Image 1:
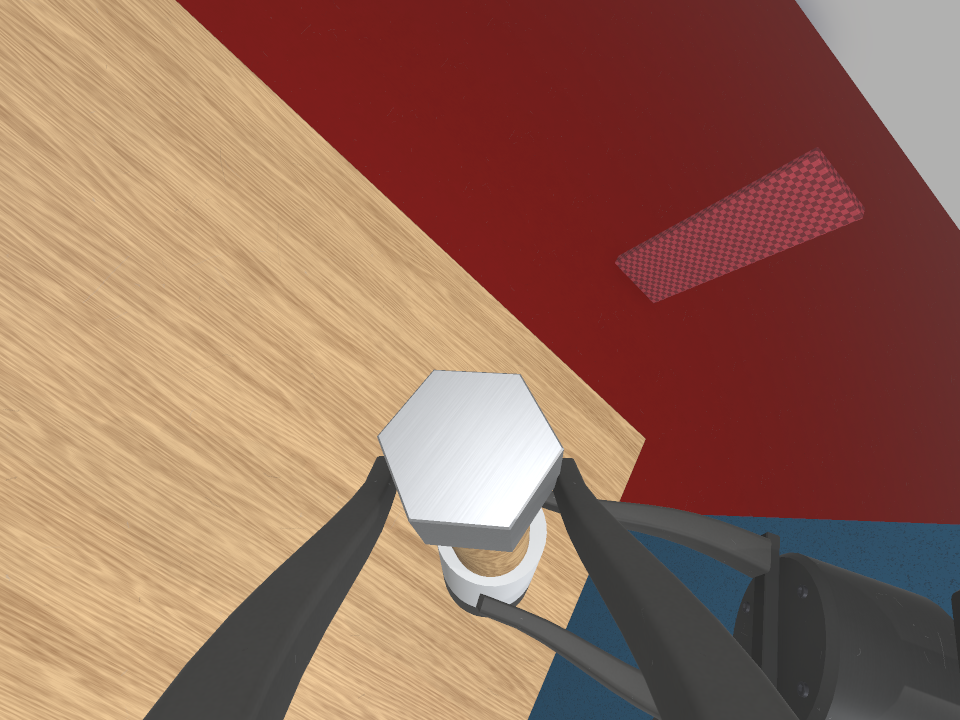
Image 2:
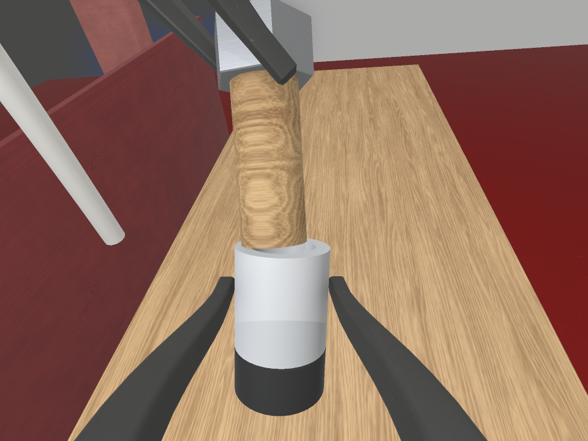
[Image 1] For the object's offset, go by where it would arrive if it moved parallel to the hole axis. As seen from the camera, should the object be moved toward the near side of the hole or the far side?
far
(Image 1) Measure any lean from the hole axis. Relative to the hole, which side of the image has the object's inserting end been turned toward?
Right
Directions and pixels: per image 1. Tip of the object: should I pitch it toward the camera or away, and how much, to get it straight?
Toward, 4°
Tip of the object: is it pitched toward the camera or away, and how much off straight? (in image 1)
Away, 4°
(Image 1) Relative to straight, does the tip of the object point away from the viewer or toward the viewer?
away
